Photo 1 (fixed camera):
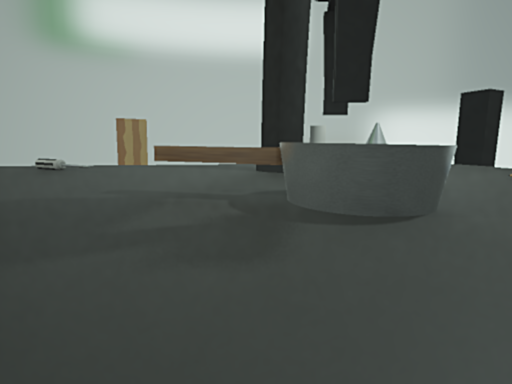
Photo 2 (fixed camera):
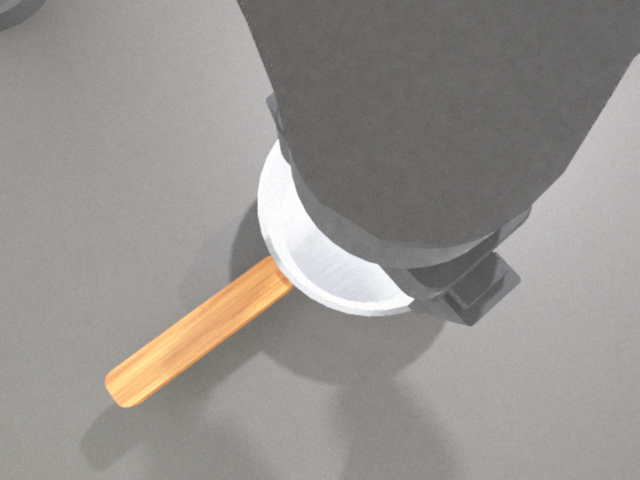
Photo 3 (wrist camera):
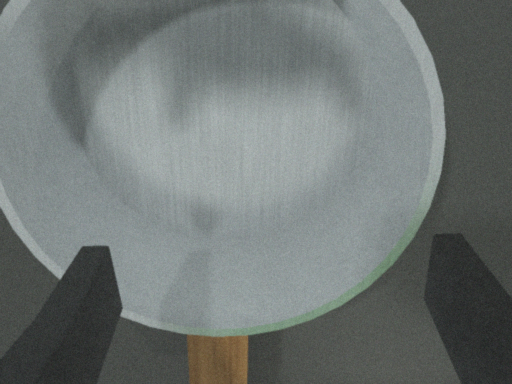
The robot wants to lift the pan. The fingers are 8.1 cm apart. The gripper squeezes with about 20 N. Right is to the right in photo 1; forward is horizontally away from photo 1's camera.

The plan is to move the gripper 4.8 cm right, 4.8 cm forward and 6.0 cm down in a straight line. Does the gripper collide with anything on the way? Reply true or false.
true
